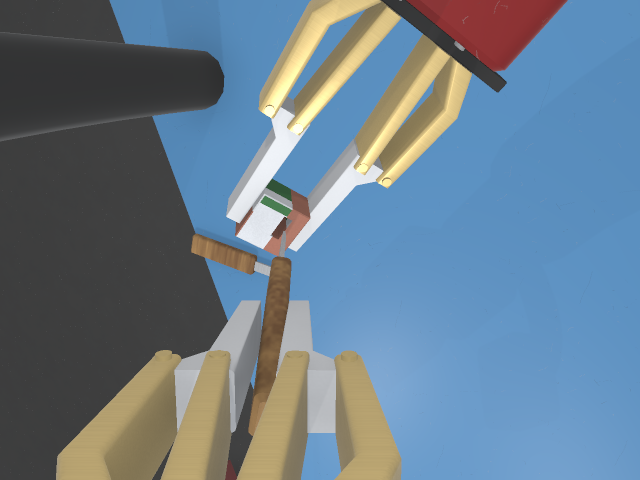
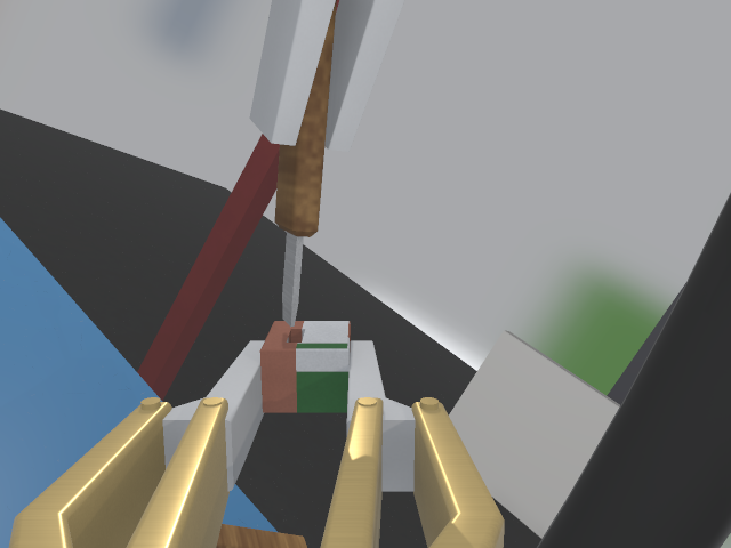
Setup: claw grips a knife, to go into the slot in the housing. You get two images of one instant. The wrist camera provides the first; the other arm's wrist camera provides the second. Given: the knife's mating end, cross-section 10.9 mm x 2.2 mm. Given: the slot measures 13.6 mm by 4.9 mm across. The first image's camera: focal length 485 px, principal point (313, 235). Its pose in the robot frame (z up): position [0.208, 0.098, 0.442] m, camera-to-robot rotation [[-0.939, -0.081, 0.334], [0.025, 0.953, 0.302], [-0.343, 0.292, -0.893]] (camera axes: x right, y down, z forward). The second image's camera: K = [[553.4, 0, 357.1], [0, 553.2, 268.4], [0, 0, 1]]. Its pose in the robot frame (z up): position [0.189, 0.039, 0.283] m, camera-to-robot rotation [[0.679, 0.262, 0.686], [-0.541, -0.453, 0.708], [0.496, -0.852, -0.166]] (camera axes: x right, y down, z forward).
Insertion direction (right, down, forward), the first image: [-0.09, -0.56, 0.82]

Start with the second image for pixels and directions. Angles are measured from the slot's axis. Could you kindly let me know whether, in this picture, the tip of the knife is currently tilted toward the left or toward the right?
The tip is tilted toward the left.

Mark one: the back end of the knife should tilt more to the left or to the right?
left
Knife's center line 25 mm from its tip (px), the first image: (280, 267)
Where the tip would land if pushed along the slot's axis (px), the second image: (288, 332)

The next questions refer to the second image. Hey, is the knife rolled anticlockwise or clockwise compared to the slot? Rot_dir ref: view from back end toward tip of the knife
Anticlockwise

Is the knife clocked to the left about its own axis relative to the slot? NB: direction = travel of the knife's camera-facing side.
No
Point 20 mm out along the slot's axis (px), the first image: (282, 251)

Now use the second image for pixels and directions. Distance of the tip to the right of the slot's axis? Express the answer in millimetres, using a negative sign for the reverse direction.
-2.4

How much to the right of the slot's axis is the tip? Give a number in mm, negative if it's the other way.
-2.4
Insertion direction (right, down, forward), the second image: [0.00, 0.98, 0.22]
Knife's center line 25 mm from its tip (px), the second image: (293, 249)
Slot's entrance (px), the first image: (281, 228)
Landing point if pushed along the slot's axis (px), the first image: (282, 234)
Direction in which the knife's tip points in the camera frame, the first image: [0.00, -0.54, 0.84]
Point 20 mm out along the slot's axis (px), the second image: (294, 276)
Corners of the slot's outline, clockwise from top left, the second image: (291, 328), (305, 328), (301, 342), (286, 342)
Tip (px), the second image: (288, 322)
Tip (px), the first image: (283, 238)

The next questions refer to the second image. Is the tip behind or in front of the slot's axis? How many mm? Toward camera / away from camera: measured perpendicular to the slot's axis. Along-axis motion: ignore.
3.1 mm behind

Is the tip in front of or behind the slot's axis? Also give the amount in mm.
3.1 mm behind
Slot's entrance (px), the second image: (296, 335)

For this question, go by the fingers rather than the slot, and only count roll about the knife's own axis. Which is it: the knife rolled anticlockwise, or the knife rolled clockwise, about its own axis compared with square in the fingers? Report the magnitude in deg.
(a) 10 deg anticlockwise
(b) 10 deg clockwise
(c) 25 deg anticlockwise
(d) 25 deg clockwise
b

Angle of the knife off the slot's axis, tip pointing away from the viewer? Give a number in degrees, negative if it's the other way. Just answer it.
-1

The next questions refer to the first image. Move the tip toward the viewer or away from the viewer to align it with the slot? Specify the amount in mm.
3.9 mm toward

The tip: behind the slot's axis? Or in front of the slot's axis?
Behind
